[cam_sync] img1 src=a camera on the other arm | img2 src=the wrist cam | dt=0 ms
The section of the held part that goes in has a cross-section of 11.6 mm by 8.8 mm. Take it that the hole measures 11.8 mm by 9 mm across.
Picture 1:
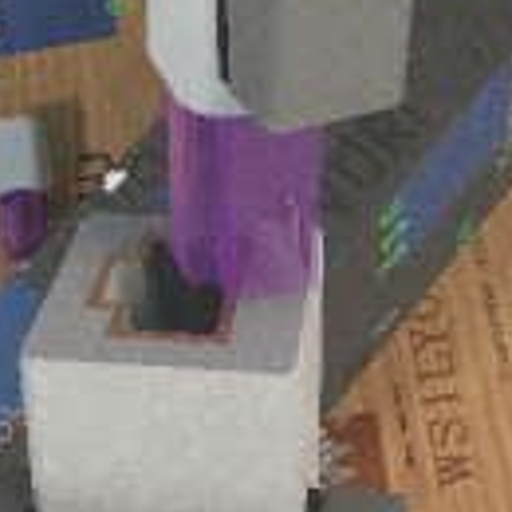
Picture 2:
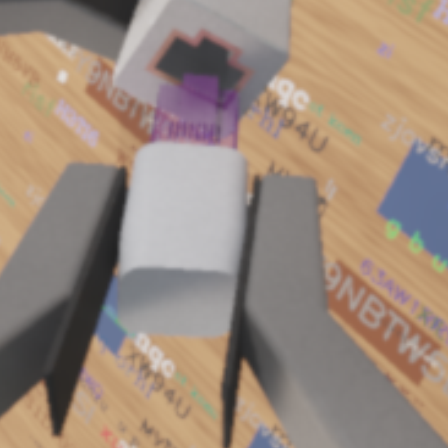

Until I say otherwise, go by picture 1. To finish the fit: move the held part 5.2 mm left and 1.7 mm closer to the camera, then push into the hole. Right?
No. Swing the held part's back end 4 deg closer to the camera, pivoting on its tip. Turn it 24 deg clockwise, as seen from its back end. Then make that move, and push it straight in.
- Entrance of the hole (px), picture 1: [182, 285]
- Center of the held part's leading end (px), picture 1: [251, 260]
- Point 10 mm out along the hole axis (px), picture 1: [178, 167]
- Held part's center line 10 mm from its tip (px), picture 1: [250, 139]
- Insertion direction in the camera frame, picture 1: [-0.02, 0.90, 0.43]
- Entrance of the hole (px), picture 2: [199, 70]
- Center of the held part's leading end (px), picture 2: [197, 103]
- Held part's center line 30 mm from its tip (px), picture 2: [181, 273]
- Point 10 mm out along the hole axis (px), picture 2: [190, 114]
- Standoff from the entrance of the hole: 0.9 mm
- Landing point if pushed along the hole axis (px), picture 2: [198, 99]
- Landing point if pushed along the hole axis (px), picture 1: [251, 270]
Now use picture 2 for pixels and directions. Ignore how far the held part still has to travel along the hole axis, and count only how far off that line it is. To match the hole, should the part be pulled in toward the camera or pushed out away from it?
Pulled in
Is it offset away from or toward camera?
Away
